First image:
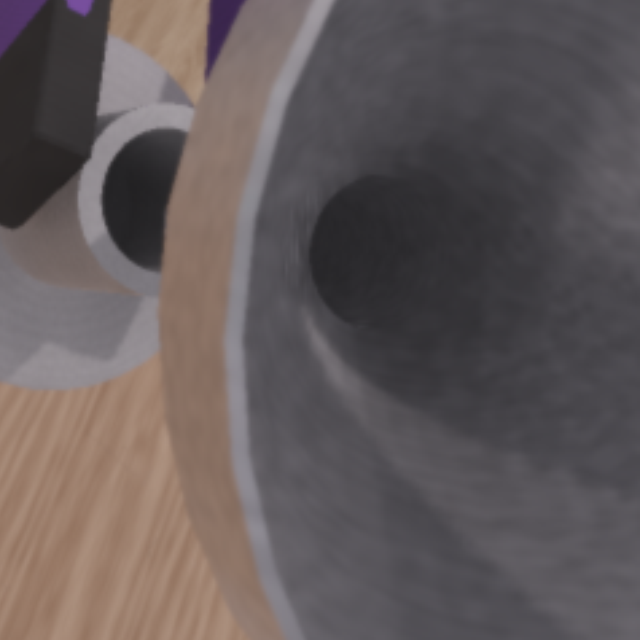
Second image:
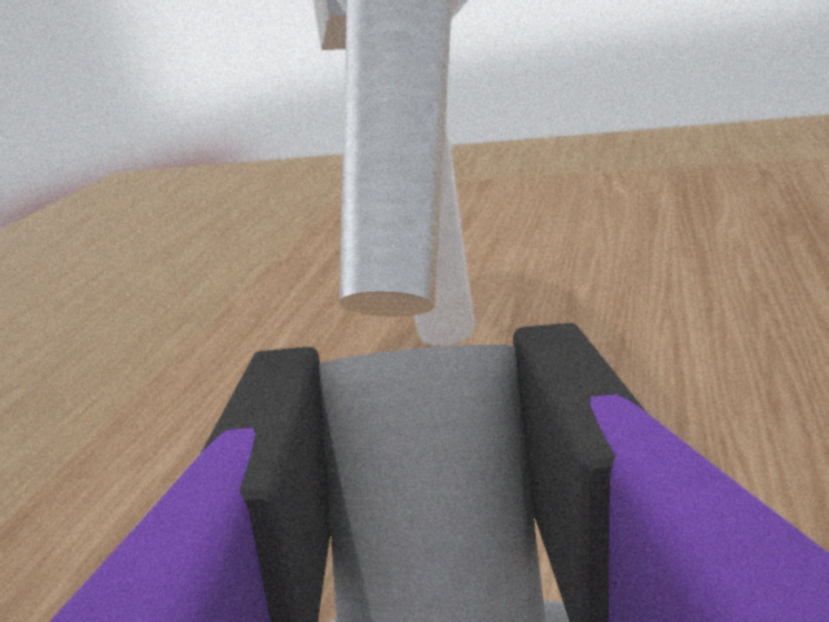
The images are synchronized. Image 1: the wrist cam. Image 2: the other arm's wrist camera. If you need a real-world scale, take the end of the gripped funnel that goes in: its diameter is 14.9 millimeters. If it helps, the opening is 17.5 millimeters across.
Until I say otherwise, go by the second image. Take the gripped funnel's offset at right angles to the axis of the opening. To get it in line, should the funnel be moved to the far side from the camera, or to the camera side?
To the camera side, 2.0 mm.
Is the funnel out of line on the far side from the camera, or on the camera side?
On the far side from the camera, 2.0 mm.
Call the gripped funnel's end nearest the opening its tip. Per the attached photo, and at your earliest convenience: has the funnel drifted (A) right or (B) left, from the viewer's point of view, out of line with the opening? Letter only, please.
B
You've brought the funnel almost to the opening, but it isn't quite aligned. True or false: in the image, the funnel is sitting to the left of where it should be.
True
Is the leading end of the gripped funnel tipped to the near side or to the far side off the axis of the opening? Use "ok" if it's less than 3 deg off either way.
near side
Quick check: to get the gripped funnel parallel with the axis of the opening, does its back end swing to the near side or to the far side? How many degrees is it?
near side, 6 deg
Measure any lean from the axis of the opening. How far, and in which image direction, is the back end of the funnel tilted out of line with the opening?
7° to the right
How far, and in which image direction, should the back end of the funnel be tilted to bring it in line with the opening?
7° to the left
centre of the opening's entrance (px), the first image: (168, 200)
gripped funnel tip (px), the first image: (212, 224)
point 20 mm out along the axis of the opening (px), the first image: (251, 196)
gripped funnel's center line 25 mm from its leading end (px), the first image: (297, 238)
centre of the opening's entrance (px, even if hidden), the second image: (416, 357)
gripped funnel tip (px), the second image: (387, 304)
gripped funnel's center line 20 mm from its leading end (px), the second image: (393, 159)
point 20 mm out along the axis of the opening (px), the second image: (402, 197)
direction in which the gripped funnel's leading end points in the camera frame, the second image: [-0.03, 0.97, -0.25]
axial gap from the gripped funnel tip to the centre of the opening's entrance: 7.0 mm
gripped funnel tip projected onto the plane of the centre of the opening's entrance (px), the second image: (391, 360)
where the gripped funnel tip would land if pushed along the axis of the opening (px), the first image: (185, 224)
